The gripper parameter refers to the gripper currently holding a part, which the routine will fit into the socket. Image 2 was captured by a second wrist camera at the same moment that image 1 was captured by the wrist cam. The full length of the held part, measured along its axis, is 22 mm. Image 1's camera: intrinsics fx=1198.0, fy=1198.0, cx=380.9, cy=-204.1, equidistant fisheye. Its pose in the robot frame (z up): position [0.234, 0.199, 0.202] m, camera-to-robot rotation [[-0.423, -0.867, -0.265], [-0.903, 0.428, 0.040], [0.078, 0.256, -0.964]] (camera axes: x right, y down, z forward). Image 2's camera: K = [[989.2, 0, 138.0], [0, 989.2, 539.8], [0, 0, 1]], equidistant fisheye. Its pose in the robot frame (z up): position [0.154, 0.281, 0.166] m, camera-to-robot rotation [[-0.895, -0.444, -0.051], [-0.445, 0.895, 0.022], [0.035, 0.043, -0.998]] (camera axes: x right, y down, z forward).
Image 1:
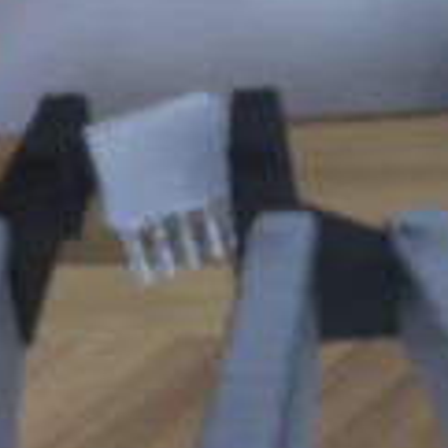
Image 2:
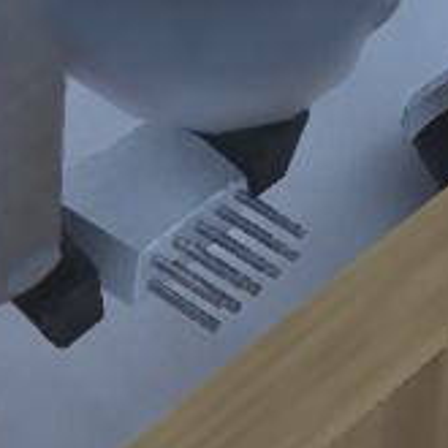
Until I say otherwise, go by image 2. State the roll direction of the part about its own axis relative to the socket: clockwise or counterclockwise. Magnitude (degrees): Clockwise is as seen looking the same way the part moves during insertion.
counterclockwise, 24°
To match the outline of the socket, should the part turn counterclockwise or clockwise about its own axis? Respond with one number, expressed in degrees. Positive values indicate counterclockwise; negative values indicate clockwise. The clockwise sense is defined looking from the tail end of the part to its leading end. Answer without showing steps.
-24
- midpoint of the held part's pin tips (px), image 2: (261, 279)
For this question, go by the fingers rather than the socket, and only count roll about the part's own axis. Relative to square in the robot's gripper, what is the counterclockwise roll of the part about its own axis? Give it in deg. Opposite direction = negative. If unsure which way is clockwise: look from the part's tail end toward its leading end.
22
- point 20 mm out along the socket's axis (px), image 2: (152, 201)
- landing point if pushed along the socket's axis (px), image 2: (288, 311)
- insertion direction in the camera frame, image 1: [0.02, 0.97, 0.26]
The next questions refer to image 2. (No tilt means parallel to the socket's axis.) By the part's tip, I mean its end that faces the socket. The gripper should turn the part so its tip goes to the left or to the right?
So the tip goes to the left.
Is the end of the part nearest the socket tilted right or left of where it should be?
right
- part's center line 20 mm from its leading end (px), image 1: (150, 125)
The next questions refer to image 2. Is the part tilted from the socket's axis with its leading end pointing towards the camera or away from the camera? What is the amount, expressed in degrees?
towards, 15°
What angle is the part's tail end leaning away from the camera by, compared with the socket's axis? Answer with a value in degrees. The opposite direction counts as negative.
15
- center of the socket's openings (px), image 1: (198, 231)
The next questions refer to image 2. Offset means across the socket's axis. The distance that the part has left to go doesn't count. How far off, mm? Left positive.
-3.4 mm
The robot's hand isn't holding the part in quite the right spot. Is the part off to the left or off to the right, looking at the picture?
It's off to the right.
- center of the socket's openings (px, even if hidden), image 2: (266, 334)
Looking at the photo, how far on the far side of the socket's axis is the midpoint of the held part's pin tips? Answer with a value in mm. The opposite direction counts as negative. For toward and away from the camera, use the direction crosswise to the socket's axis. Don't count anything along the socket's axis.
-12.9
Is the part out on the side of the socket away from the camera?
No
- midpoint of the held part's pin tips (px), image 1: (191, 262)
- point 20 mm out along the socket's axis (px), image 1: (185, 116)
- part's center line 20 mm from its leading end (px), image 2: (110, 184)
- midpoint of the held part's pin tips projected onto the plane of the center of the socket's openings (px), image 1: (194, 286)
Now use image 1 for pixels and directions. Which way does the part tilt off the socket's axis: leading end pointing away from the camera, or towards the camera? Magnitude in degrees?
towards, 19°
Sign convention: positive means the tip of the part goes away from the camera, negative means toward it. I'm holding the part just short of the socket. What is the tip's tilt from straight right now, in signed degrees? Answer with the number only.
-19
